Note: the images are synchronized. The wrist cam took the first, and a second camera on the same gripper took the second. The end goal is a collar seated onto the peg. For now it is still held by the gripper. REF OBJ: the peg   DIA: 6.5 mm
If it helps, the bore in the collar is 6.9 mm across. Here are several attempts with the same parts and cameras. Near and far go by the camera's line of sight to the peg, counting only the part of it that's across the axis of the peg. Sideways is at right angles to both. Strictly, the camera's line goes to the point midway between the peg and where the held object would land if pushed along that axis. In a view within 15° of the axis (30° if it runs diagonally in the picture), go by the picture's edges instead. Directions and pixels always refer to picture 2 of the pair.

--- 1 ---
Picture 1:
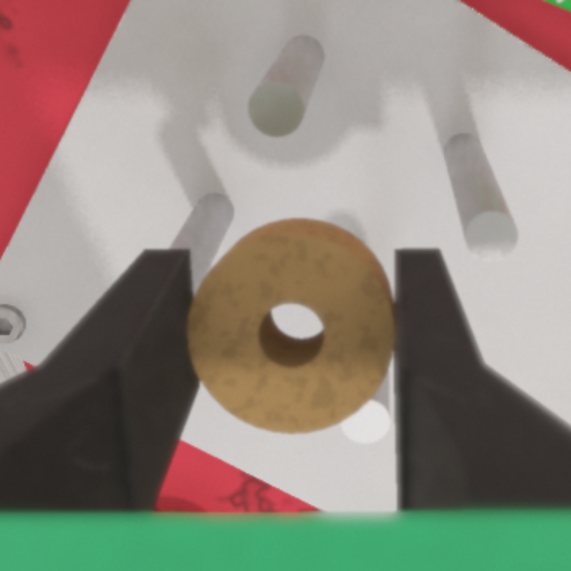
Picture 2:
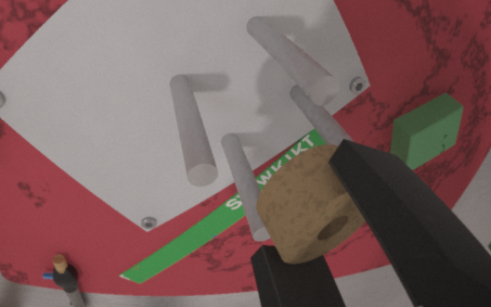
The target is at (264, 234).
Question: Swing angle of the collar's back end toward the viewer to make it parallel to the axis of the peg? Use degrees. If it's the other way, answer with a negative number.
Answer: +6.9

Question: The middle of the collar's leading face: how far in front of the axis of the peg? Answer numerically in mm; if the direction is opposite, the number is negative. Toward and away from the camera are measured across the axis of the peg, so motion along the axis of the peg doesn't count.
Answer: +20.2

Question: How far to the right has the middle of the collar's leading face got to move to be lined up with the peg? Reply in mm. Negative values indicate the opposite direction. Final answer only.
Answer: -12.5

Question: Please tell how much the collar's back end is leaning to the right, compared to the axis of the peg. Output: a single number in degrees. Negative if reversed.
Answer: +6.6

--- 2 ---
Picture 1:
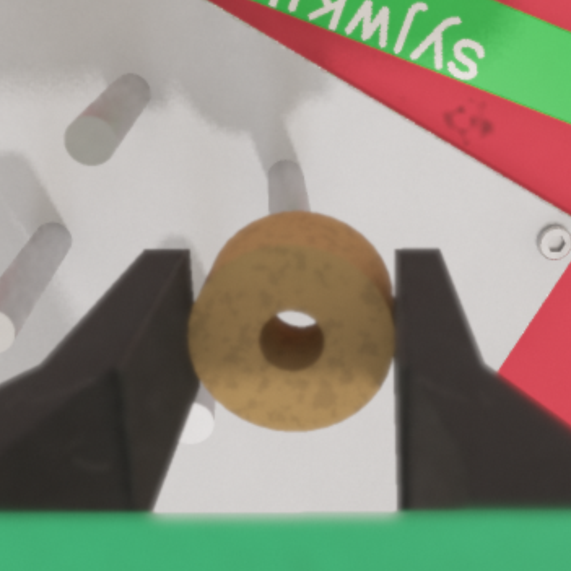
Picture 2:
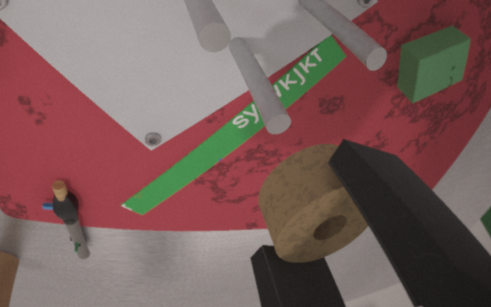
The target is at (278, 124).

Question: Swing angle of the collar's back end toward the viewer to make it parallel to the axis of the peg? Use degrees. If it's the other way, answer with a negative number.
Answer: -5.8

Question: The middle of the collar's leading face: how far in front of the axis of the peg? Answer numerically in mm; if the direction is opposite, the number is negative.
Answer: 0.0

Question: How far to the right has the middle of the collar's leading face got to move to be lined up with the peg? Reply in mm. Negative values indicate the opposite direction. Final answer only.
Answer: 0.0

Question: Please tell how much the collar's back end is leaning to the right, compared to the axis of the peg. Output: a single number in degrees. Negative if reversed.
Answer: +4.4

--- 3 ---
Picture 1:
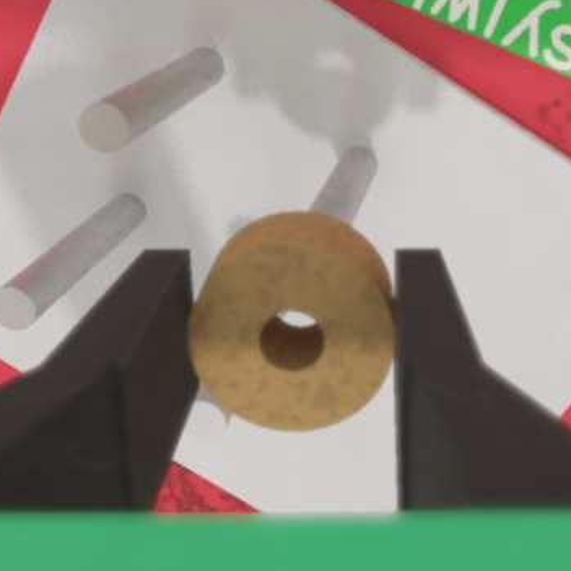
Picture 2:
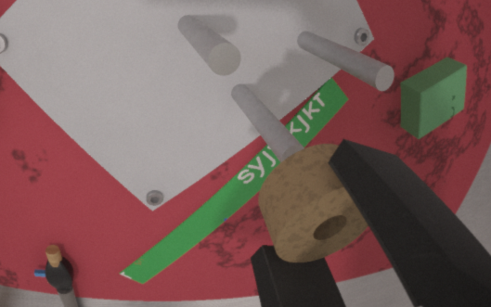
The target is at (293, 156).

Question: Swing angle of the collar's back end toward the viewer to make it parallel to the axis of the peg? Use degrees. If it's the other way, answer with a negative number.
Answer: +4.6

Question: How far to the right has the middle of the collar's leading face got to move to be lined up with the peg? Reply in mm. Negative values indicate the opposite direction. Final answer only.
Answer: +1.5

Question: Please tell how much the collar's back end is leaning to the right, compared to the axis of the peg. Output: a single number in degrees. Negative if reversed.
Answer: -5.8

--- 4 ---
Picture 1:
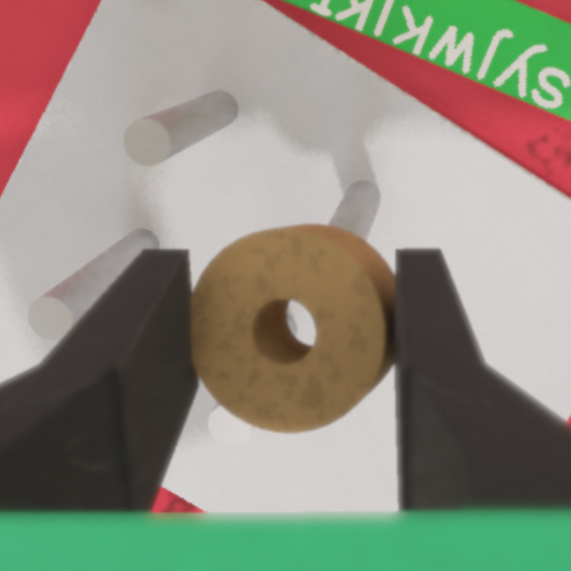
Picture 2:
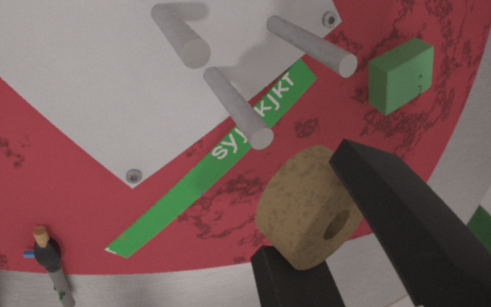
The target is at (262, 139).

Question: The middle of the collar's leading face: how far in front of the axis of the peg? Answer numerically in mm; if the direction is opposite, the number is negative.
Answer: +1.2

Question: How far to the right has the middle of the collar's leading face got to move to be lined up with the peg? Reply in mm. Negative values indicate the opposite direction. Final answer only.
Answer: +0.8

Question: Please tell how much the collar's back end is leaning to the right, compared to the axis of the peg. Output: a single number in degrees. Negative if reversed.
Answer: +12.5

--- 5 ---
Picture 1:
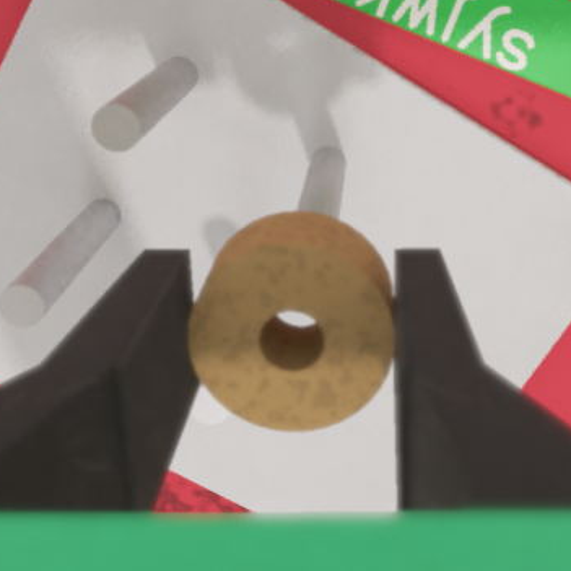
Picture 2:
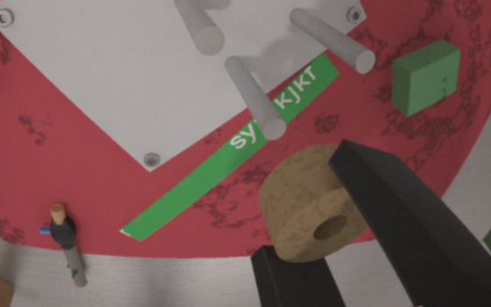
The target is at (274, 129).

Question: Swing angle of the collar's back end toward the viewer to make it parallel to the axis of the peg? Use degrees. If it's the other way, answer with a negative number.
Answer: 0.0

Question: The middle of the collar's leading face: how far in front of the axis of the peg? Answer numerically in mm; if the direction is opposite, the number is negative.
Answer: 0.0

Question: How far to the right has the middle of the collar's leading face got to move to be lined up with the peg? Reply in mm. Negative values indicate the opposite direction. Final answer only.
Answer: 0.0

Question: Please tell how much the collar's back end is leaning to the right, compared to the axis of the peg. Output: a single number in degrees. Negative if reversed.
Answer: 0.0

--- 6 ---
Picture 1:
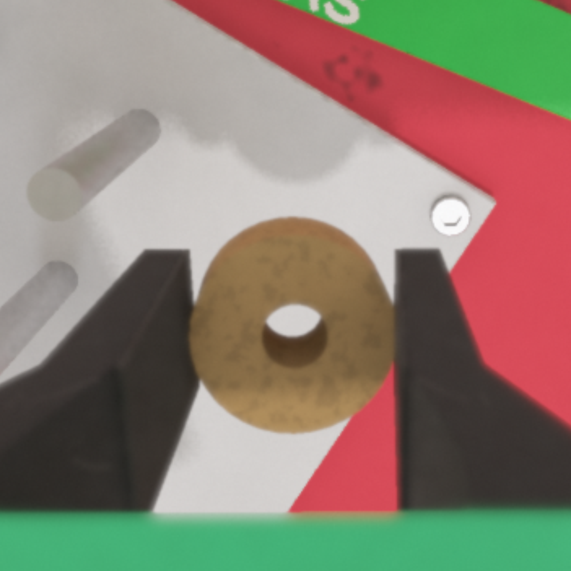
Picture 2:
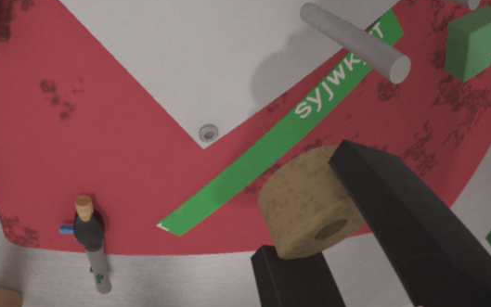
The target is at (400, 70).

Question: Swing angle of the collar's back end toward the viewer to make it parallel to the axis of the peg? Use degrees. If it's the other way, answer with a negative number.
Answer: +7.6

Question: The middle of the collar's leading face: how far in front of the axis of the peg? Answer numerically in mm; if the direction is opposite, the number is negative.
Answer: +3.5

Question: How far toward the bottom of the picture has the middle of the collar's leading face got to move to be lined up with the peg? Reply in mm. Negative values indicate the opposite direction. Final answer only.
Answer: -30.4

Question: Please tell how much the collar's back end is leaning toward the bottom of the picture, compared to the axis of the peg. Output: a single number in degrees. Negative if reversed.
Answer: +4.3
